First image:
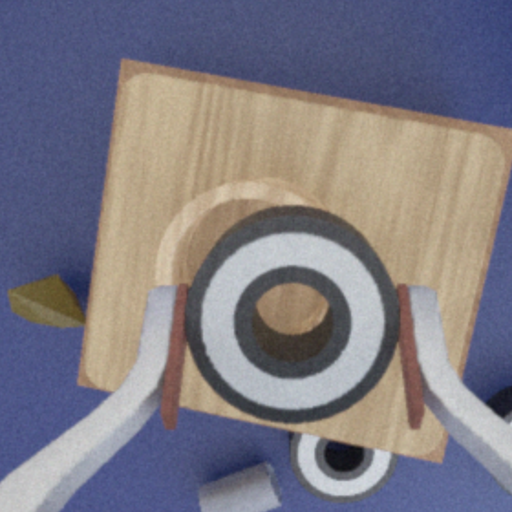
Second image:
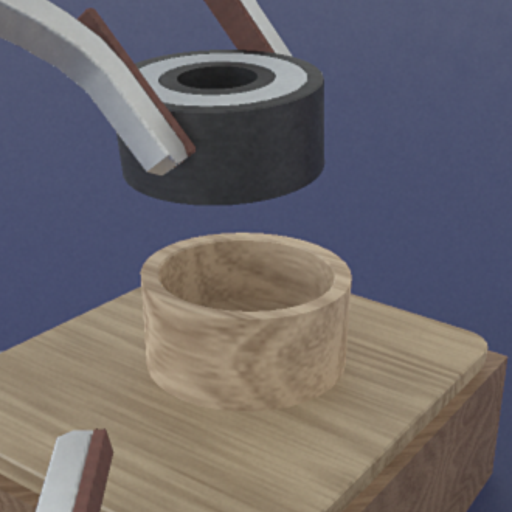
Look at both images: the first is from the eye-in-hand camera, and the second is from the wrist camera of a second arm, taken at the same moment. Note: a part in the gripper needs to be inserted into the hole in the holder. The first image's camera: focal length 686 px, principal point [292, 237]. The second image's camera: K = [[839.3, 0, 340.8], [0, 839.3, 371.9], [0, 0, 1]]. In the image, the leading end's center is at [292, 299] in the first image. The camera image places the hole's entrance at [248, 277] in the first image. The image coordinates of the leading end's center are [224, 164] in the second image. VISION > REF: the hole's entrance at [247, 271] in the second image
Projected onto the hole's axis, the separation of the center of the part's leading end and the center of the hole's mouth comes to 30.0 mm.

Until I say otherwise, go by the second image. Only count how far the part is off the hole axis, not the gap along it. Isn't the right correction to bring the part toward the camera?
No

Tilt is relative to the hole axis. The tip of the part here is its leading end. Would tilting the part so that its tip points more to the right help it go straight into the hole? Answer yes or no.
no

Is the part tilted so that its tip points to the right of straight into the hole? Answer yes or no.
yes

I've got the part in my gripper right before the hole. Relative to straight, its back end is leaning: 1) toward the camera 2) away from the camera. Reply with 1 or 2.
1

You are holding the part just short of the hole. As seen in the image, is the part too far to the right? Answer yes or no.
No

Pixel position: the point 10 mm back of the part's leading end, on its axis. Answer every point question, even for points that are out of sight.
[220, 115]

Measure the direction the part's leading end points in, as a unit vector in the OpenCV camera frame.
[0.00, 0.82, 0.58]

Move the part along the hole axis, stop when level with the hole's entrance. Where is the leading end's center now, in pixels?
[226, 296]

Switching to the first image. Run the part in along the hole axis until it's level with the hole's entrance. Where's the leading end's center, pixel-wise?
[303, 271]
